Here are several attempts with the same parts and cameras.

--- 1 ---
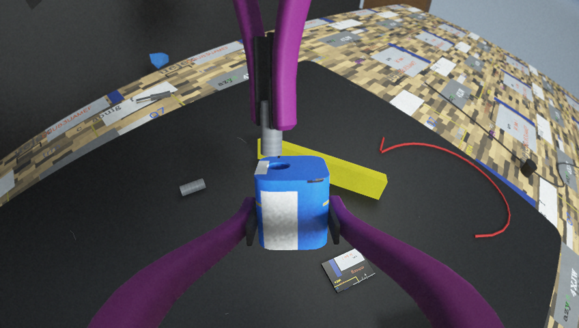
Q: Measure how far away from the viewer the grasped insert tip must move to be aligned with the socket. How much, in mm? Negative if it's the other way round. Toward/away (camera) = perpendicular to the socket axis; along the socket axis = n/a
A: 3.1

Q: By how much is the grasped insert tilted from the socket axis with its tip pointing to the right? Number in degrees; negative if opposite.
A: -3

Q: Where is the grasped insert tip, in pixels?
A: [271, 153]

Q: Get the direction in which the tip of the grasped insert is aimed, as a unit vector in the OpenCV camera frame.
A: [-0.03, 0.94, 0.33]

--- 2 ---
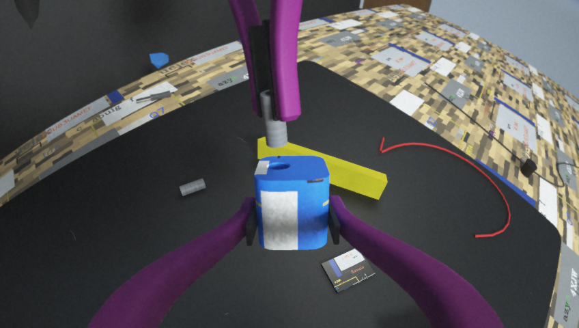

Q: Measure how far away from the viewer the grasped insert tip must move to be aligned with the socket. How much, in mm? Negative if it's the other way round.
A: 3.4

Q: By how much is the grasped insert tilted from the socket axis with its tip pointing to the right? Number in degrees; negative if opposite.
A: 4

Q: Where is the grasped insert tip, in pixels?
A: [276, 142]

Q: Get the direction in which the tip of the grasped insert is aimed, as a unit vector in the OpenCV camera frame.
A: [0.07, 0.83, 0.55]

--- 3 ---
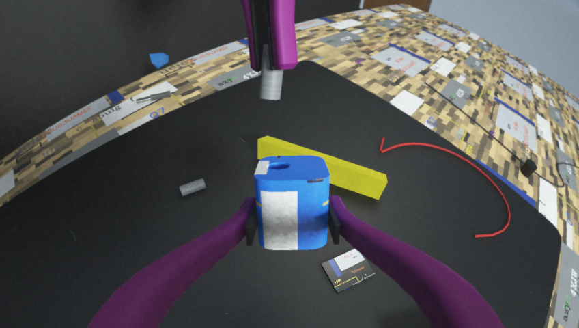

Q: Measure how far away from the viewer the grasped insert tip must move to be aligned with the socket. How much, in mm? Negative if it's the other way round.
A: 1.6

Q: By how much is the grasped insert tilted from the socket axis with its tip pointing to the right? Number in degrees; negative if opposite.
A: -7

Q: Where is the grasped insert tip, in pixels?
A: [269, 98]

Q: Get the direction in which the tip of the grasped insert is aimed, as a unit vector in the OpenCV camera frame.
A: [-0.11, 0.93, 0.35]

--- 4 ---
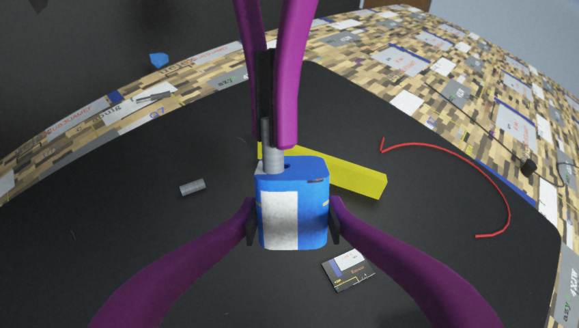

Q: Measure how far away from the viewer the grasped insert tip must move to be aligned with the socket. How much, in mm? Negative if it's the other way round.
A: 6.2

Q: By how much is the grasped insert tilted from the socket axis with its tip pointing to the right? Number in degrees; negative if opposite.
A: -1

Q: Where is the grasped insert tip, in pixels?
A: [273, 170]

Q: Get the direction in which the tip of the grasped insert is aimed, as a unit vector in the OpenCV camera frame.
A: [0.01, 0.95, 0.33]

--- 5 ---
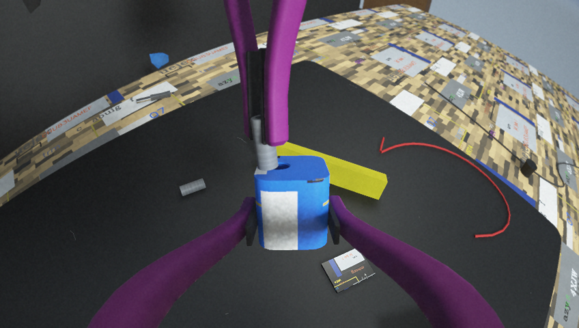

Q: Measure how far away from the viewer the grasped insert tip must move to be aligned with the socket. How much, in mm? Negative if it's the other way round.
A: 2.1

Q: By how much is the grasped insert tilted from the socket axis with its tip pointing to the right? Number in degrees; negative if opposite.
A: 5

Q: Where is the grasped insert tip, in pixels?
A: [267, 166]

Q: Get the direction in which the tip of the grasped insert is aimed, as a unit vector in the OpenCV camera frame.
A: [0.10, 0.91, 0.40]

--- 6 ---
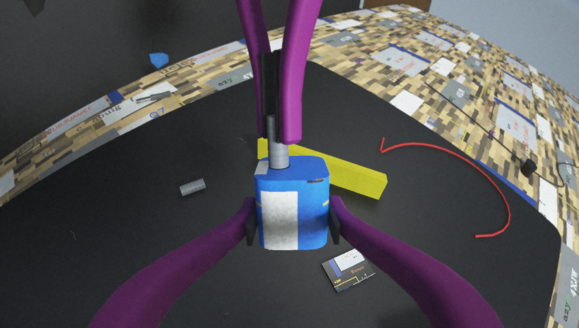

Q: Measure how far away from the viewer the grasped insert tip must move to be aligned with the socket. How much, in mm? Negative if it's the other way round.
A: 0.0

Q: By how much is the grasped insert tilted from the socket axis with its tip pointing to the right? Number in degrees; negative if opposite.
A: 0

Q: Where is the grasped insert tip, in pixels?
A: [278, 165]

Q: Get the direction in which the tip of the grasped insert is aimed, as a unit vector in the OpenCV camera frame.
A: [0.02, 0.95, 0.31]

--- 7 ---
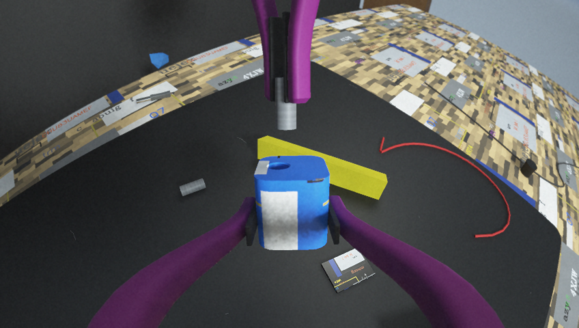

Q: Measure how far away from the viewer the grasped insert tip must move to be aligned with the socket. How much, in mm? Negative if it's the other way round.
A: -2.2

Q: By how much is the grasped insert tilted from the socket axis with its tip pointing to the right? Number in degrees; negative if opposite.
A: -1

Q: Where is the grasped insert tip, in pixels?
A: [286, 128]

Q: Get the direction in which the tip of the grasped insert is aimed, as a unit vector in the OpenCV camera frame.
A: [0.00, 0.96, 0.29]

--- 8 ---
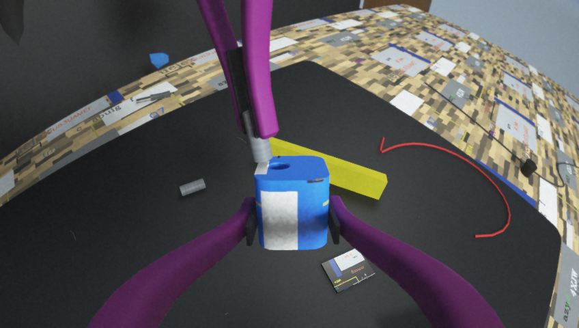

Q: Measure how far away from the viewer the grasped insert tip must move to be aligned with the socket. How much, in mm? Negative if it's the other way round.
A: -2.4

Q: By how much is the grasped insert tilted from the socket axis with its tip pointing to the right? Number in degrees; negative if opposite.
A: 9

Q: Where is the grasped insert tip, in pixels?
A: [262, 158]

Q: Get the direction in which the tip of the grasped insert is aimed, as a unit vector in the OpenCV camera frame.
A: [0.16, 0.91, 0.39]
